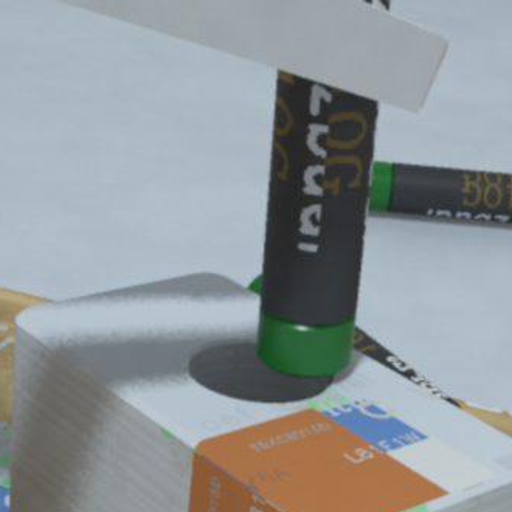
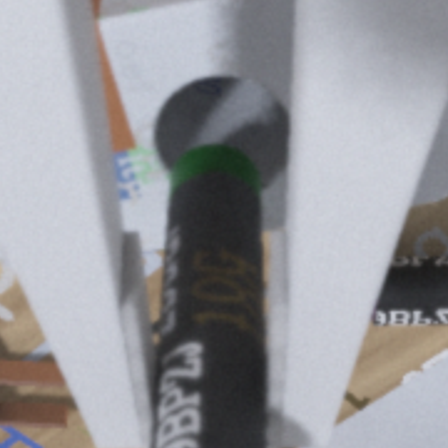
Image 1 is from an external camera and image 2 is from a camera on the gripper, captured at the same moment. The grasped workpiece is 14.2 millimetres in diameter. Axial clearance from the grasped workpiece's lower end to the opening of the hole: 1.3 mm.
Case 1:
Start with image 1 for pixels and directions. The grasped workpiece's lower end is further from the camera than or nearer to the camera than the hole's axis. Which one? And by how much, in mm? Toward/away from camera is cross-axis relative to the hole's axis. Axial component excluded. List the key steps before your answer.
Image 1: leading end at (303,359), hole at (259,369)
Image 2: leading end at (215,181), hole at (223,139)
Let g be the gap along the axis, d the offset away from image 1's camera, and s the offset to the right in image 1
s ≈ 6.3 mm
In image 1 it looks 2.1 mm out along the axis: 0.9 g + 0.43 d - 0.01 s = 2.1
In image 2 it looks -1.2 mm across the axis (right is positive): 0.86 d - 0.51 s = -1.2
Solving: g = 1.3 mm, d = 2.3 mm
Answer: further, 2.3 mm
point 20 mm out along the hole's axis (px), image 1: (273,242)
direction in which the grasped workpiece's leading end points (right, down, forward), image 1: [-0.09, 0.89, 0.45]
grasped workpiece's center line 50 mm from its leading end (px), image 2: (211,393)
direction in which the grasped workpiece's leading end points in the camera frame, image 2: [-0.02, -0.68, 0.73]
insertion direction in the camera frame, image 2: [-0.03, -0.71, 0.71]
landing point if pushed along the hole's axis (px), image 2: (215,176)
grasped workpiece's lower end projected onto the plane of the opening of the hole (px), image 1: (302,367)
